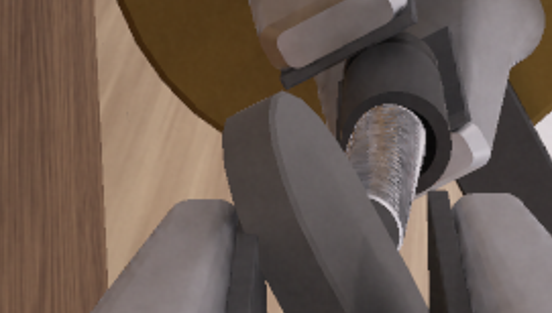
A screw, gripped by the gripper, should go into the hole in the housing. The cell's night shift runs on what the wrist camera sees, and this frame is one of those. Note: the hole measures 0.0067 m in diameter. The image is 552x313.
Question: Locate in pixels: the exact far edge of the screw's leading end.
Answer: (392, 173)
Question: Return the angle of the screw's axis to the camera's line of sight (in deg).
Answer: 17°
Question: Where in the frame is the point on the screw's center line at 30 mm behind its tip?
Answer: (347, 272)
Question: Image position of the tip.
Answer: (390, 138)
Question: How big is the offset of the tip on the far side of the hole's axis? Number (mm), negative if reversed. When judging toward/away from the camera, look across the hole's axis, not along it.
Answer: -2.0
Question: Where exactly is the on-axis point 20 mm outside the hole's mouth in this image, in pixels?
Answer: (401, 227)
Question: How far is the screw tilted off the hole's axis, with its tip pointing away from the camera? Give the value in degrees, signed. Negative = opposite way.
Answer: 1
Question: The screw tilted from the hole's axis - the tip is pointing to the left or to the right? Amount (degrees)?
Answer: right, 6°
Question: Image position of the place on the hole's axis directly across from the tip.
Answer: (397, 162)
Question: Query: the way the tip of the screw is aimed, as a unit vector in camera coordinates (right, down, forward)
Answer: [0.17, -0.17, 0.97]
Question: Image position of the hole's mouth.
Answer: (396, 145)
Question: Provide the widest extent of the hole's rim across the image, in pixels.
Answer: 81 px
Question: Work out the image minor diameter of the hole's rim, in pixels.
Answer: 77 px
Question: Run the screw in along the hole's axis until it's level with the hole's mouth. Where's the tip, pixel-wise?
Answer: (389, 122)
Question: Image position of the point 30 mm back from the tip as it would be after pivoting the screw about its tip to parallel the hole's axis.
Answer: (397, 275)
